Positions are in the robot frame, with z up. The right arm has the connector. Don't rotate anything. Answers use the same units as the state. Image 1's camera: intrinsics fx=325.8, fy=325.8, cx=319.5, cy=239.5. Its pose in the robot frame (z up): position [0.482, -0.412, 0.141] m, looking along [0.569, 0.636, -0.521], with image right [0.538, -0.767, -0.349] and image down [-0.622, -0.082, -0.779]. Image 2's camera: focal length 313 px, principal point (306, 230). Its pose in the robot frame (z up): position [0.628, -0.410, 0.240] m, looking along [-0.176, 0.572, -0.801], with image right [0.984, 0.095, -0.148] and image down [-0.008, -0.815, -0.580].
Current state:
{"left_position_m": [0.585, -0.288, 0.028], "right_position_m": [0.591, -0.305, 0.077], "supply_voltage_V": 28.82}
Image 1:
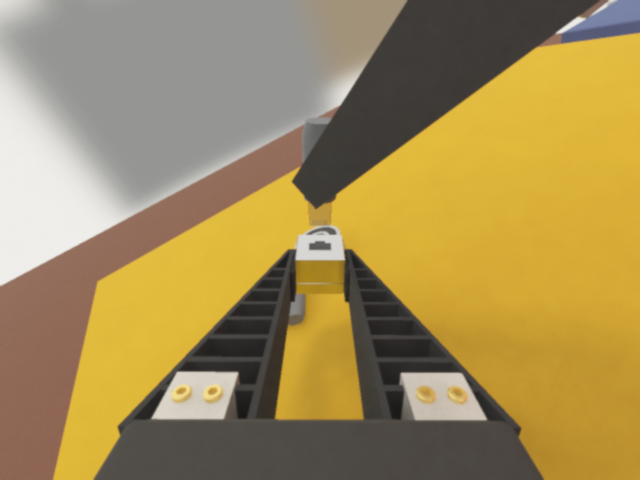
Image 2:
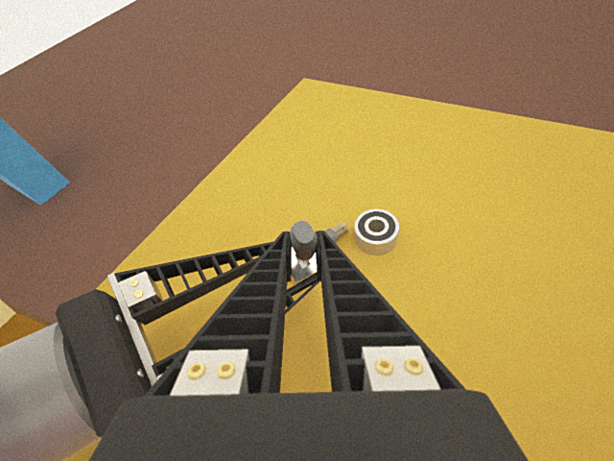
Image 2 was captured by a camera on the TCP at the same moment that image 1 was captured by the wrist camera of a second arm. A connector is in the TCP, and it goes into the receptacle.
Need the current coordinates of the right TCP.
[0.591, -0.305, 0.077]
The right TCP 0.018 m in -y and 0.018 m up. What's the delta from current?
[0.000, -0.018, 0.018]
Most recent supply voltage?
28.82 V
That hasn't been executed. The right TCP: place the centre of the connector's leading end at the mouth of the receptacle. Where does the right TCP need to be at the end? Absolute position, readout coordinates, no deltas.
[0.587, -0.301, 0.063]
